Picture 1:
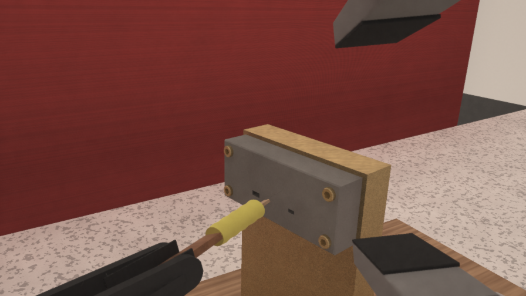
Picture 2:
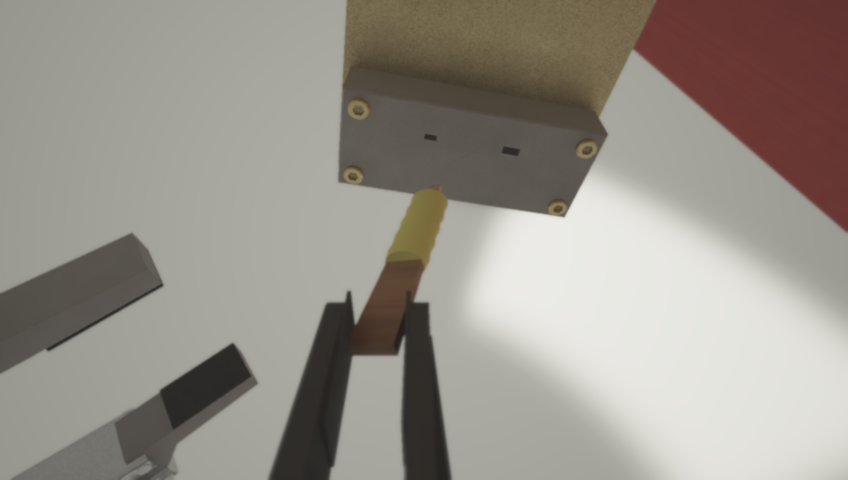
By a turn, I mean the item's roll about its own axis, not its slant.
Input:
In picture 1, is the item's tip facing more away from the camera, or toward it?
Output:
away
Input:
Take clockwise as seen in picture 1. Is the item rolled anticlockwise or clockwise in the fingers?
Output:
anticlockwise
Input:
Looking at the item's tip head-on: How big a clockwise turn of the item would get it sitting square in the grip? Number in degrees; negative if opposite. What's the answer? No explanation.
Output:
-16
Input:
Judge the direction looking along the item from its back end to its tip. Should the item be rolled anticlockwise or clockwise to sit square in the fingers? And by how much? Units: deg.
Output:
clockwise, 16°
